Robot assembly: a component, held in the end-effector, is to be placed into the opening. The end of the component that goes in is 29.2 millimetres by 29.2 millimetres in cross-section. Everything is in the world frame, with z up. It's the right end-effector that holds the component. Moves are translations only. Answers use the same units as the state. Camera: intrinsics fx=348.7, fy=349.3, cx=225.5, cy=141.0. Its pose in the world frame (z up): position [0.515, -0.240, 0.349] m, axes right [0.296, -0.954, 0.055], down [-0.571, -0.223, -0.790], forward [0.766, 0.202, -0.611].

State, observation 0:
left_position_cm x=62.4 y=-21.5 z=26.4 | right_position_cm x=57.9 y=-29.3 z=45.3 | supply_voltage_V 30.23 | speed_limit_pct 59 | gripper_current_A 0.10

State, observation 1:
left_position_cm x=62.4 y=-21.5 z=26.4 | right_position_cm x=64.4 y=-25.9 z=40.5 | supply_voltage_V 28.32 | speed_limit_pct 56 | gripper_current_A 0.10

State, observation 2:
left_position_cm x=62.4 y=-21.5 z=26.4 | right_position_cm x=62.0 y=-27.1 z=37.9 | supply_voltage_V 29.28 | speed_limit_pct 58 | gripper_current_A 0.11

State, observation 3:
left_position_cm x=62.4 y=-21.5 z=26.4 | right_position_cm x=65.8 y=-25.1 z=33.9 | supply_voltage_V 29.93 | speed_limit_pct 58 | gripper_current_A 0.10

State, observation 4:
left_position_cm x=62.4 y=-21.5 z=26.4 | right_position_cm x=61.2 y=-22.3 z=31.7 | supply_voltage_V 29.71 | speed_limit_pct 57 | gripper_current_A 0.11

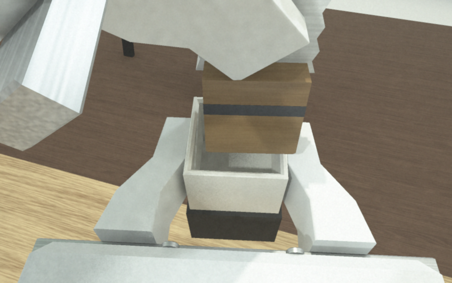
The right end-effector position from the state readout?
x=61.2 y=-22.3 z=31.7
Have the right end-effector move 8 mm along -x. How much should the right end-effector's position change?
x=-0.8 y=0.0 z=0.0
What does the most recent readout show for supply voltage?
29.71 V
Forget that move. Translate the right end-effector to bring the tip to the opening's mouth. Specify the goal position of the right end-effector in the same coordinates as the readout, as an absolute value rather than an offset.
x=61.0 y=-21.9 z=31.3
